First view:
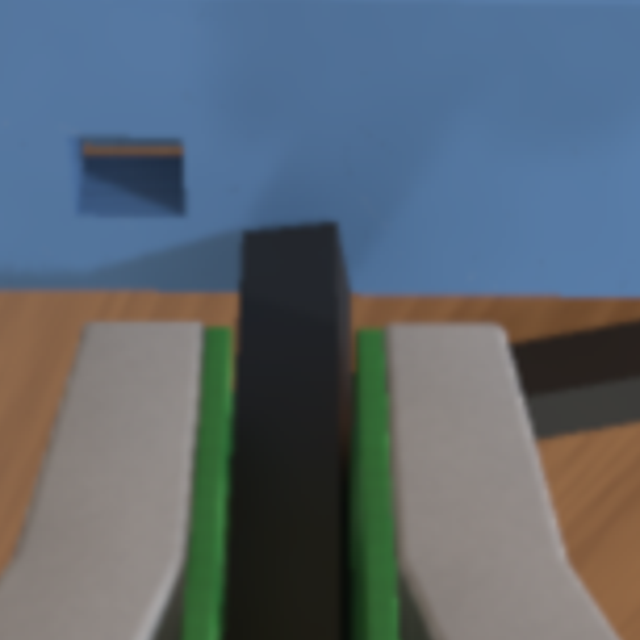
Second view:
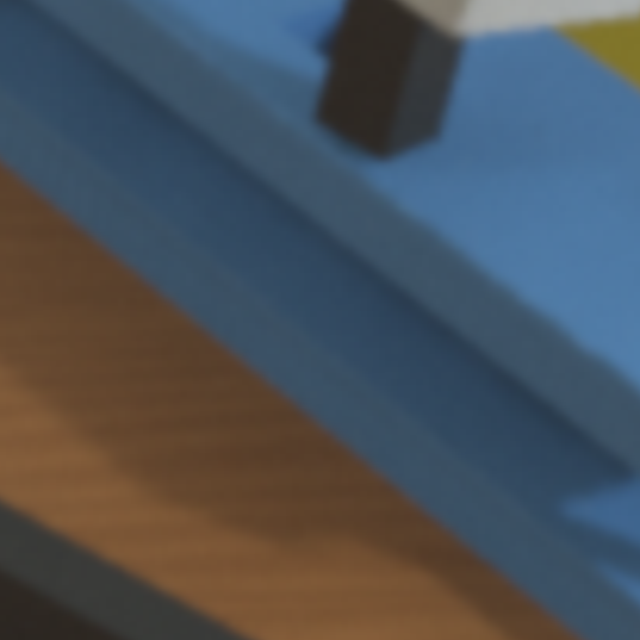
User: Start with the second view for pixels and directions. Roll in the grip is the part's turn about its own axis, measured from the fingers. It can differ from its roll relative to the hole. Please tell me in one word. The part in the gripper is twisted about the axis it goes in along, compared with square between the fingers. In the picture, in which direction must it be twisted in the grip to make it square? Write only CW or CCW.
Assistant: CW
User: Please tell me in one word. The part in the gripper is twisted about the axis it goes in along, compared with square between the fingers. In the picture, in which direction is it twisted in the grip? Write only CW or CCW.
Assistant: CCW
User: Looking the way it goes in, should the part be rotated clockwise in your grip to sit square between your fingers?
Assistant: Yes
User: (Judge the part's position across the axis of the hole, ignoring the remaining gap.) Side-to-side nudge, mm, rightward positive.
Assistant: -4.3 mm
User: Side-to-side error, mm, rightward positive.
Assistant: 4.3 mm
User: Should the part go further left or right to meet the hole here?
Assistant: left
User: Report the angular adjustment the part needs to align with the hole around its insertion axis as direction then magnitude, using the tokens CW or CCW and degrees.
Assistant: CW 9.5
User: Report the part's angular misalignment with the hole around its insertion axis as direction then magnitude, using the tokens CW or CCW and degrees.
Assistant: CCW 9.5
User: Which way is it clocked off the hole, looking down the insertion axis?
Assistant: Counterclockwise
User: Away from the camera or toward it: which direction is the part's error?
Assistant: Toward the camera.
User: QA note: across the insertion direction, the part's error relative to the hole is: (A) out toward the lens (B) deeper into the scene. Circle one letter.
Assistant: A
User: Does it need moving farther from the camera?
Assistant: Yes.
